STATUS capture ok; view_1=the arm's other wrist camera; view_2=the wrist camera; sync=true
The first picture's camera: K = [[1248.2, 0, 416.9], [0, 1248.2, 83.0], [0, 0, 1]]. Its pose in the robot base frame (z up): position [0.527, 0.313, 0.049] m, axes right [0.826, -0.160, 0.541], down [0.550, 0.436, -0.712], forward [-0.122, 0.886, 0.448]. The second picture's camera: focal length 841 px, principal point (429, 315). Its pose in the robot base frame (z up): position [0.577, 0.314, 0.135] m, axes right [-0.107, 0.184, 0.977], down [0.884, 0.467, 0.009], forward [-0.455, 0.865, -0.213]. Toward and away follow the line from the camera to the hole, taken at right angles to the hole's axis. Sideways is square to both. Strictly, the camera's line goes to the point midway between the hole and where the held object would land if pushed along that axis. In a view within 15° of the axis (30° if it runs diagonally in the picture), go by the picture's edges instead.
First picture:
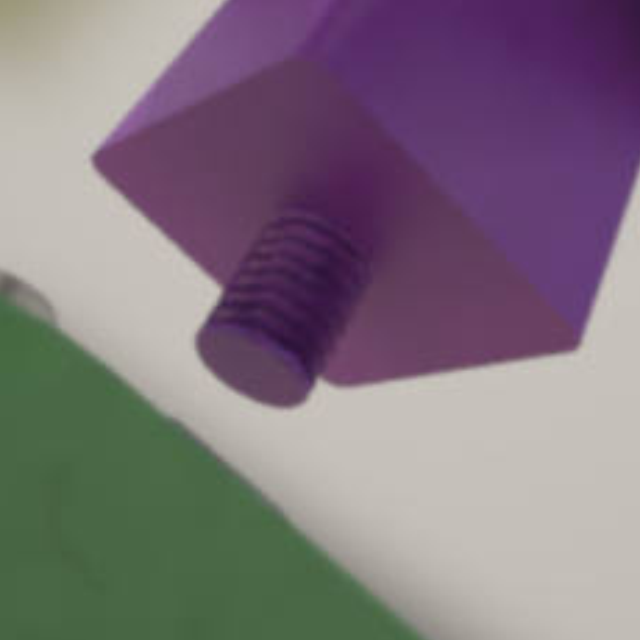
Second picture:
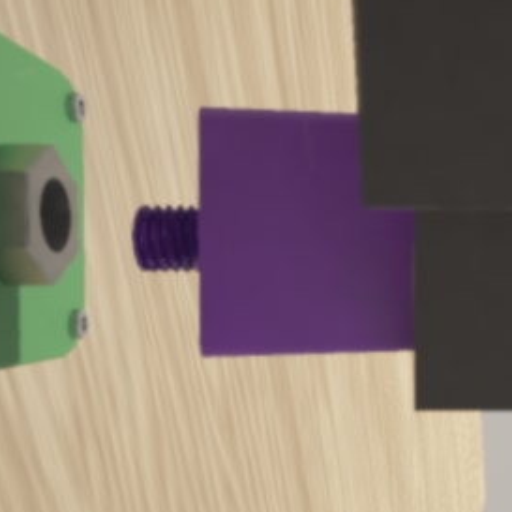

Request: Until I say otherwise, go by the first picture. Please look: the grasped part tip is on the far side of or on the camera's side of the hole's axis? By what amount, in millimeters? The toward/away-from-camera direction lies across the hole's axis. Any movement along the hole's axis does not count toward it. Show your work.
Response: The first picture: tip at (249, 371), hole at (162, 473)
The second picture: tip at (141, 238), hole at (56, 215)
Let g be the gap along the axis, d the offset away from the first picture's camera, and s the offset to the right in the first picture
s ≈ 1.5 mm
In the first picture it looks 9.1 mm out along the axis: 0.95 g - 0.32 d = 9.1
In the second picture it looks 11.2 mm out along the axis: 0.92 g + 0.33 d - 0.19 s = 11.2
Solving: g = 11.0 mm, d = 4.2 mm
Answer: far side, 4.2 mm
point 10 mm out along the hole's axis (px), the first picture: (237, 351)
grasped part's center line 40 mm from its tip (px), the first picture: (454, 25)
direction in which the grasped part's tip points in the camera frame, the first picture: [-0.40, 0.67, -0.63]
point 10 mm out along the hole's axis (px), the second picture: (127, 215)
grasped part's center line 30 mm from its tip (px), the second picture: (350, 239)
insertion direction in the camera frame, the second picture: [-1.00, 0.00, -0.02]
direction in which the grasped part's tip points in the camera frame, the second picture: [-1.00, 0.00, -0.02]
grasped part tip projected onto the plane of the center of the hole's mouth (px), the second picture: (65, 238)
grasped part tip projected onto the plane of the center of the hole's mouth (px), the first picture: (171, 502)
